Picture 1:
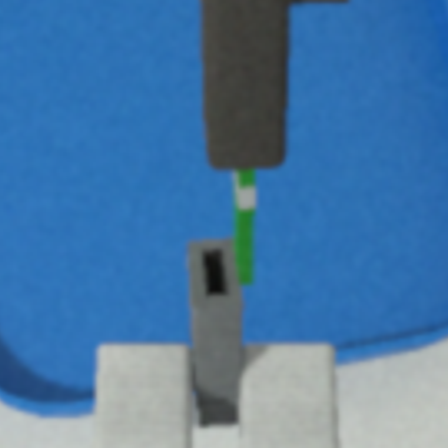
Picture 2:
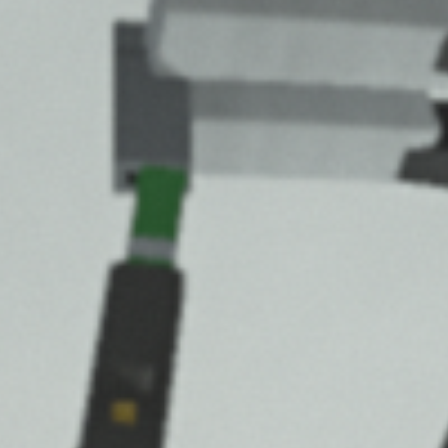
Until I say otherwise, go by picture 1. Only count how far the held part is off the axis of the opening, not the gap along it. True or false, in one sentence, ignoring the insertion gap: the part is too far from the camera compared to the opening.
False, it is not too far from the camera.
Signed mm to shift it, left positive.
3 mm
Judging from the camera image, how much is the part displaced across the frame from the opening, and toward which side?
3 mm toward the right
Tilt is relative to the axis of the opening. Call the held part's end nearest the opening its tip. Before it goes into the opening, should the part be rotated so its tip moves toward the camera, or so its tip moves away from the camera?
It should be rotated so its tip moves away from the camera.
